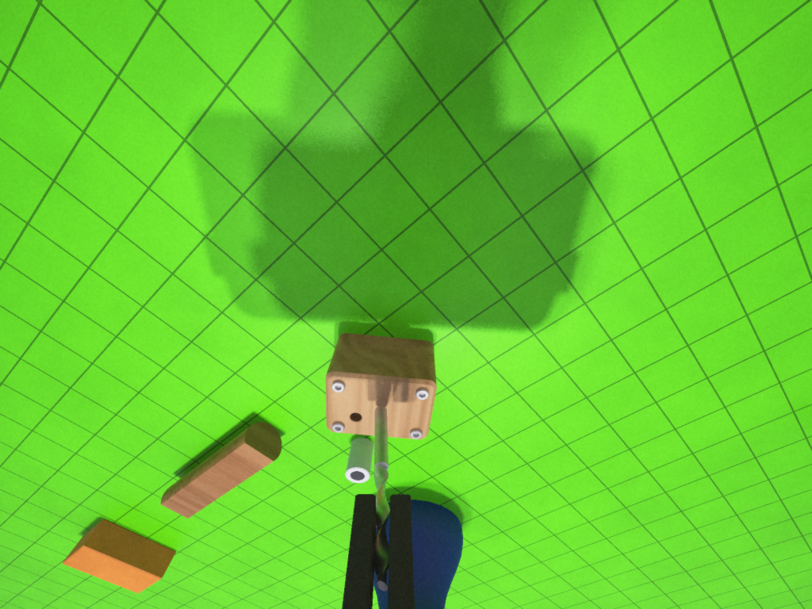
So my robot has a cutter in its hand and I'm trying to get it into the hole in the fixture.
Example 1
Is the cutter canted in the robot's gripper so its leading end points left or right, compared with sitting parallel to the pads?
Left
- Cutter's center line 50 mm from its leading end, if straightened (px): [364, 548]
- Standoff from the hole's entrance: 2.6 mm
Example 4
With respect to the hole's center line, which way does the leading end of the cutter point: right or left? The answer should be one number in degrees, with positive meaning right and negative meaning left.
-5
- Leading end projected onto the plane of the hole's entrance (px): [381, 404]
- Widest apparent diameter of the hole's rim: 12 px
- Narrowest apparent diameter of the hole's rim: 9 px
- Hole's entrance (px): [355, 417]
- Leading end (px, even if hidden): [380, 409]
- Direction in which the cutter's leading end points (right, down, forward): [-0.07, -0.43, 0.90]
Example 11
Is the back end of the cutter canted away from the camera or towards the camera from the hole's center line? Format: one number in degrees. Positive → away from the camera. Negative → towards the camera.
-4
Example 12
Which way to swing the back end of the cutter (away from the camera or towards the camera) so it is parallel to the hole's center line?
Away
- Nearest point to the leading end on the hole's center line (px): [354, 422]
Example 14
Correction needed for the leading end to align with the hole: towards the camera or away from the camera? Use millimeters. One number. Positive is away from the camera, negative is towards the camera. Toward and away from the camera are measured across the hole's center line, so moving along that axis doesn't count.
9.0
